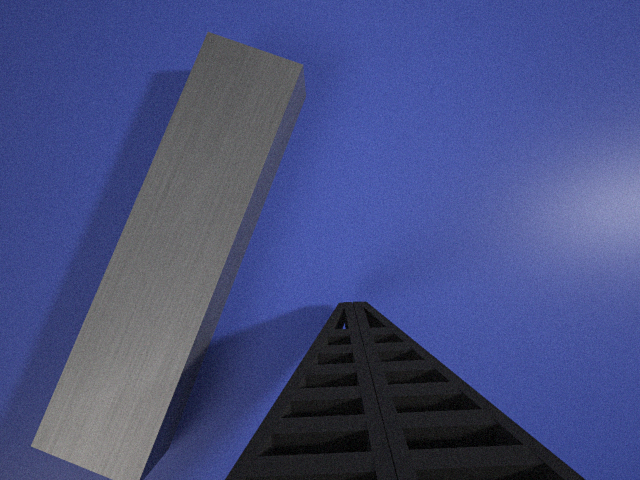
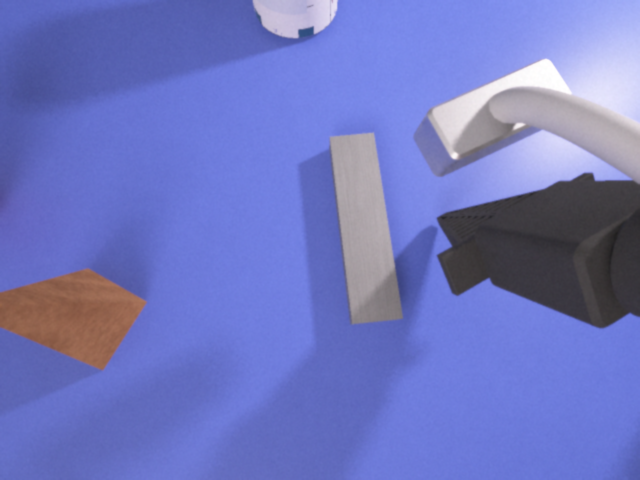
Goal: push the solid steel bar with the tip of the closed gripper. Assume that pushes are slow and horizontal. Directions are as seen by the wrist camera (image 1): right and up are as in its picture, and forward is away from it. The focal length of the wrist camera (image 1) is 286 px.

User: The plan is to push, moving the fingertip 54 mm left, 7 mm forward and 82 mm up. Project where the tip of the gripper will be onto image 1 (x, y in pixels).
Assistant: (202, 80)

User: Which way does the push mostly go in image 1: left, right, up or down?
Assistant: up

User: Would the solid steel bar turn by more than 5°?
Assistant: Yes
